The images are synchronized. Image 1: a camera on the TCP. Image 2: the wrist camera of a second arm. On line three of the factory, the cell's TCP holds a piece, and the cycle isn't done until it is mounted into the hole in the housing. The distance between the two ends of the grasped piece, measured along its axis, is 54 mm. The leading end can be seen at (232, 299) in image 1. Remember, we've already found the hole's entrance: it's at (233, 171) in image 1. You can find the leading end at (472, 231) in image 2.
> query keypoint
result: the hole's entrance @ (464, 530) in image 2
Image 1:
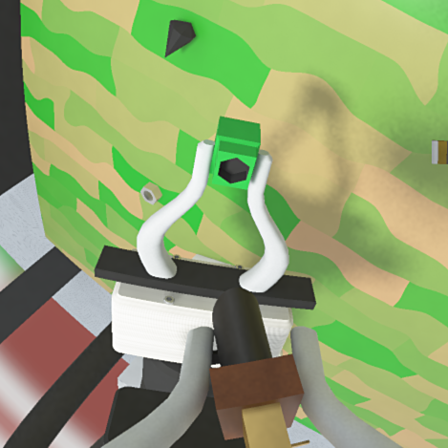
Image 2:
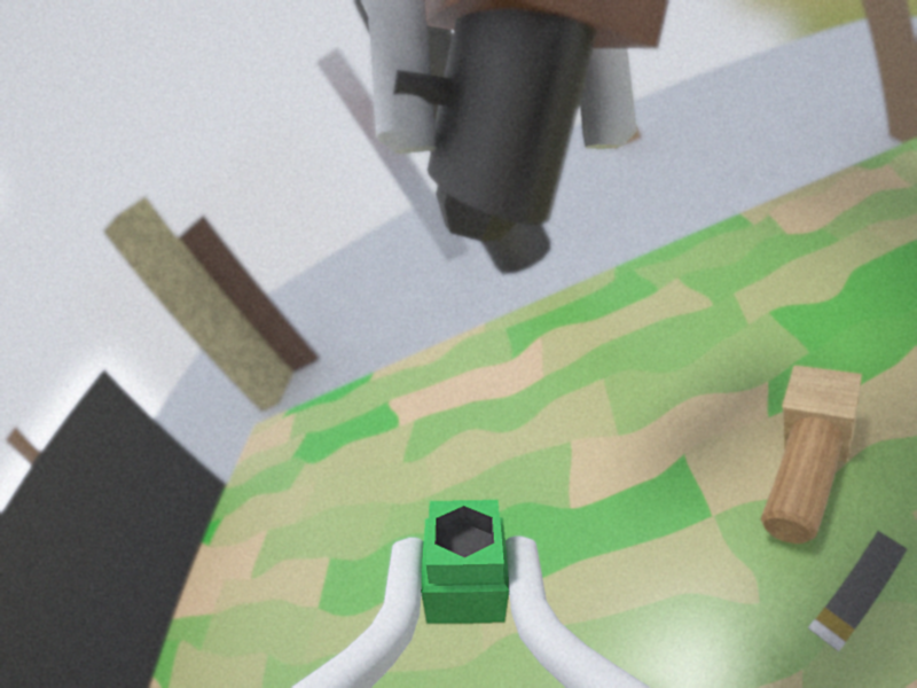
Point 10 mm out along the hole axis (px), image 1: (232, 187)
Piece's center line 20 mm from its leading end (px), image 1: (246, 364)
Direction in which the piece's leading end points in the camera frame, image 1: [-0.20, -0.61, 0.77]
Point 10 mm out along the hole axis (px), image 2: (463, 497)
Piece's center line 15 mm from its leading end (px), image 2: (497, 114)
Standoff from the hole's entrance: 58.4 mm
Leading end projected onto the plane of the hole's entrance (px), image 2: (472, 529)
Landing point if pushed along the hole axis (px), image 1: (237, 171)
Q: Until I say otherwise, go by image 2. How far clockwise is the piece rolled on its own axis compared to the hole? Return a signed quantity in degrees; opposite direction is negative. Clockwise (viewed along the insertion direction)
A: -13
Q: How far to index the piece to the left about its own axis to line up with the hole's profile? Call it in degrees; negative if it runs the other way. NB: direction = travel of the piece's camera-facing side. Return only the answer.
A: 13
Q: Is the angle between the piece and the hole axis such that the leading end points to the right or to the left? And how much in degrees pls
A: 12 deg left
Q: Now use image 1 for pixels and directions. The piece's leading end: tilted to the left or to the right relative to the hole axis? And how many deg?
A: 12 deg left
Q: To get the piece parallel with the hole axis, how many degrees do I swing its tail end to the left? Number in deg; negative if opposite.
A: 12
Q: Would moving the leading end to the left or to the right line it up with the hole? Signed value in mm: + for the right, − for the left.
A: -1.7
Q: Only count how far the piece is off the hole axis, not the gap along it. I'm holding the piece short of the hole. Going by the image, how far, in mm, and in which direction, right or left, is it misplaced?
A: 1.7 mm, right
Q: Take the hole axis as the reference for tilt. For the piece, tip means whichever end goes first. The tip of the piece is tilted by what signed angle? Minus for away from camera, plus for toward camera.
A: +2°
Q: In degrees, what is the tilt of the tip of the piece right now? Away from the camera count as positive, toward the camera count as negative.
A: -2°
